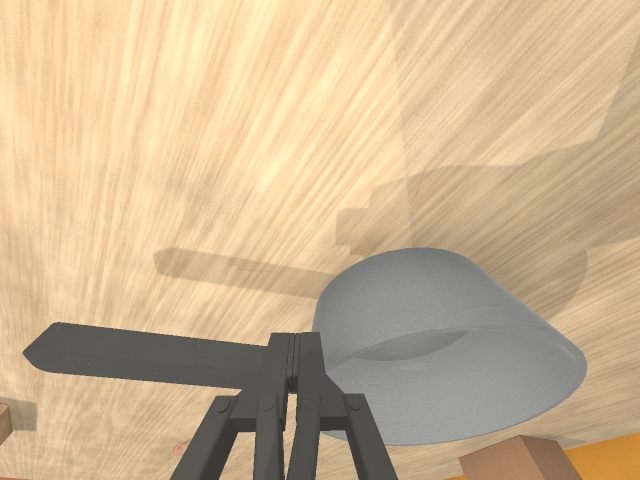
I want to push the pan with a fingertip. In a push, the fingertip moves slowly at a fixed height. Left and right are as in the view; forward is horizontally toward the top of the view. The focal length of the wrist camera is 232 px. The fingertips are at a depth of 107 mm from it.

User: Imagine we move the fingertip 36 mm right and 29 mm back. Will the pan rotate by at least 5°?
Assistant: No.

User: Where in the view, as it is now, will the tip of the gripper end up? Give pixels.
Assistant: (366, 371)

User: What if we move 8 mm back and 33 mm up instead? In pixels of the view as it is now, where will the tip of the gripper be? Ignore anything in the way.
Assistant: (291, 439)

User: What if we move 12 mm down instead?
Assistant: (297, 319)

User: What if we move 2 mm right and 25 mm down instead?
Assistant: (302, 298)

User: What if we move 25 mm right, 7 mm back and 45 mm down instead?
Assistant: (340, 281)

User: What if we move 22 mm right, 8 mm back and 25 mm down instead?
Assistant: (338, 307)

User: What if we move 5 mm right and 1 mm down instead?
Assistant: (308, 338)

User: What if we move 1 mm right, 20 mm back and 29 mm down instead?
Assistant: (302, 316)
